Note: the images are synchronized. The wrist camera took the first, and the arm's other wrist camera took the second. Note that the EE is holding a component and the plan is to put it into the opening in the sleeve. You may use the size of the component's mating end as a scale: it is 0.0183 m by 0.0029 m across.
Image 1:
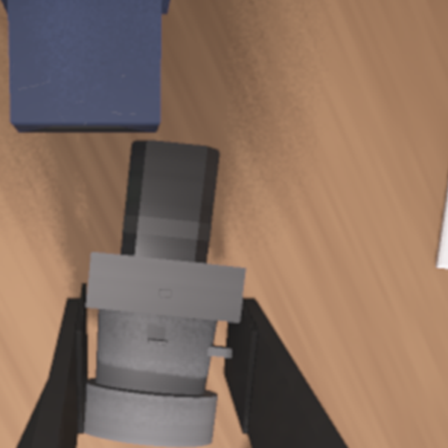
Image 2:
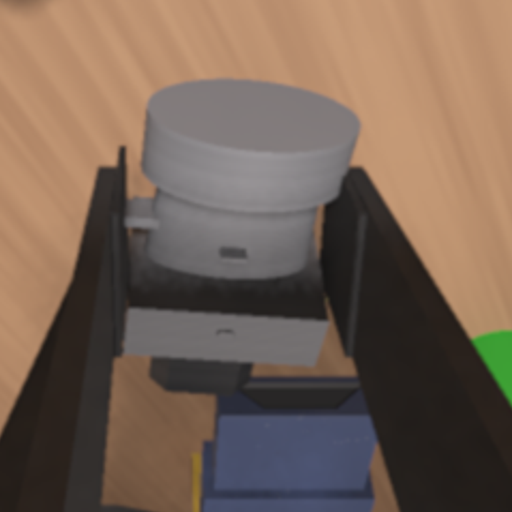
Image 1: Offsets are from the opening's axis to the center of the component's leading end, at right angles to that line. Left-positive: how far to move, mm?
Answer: 18 mm
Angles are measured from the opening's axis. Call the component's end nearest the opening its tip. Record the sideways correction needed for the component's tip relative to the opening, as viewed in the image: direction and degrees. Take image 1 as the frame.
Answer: Left, 6°
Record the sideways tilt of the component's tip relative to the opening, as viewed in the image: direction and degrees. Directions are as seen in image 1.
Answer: Right, 6°
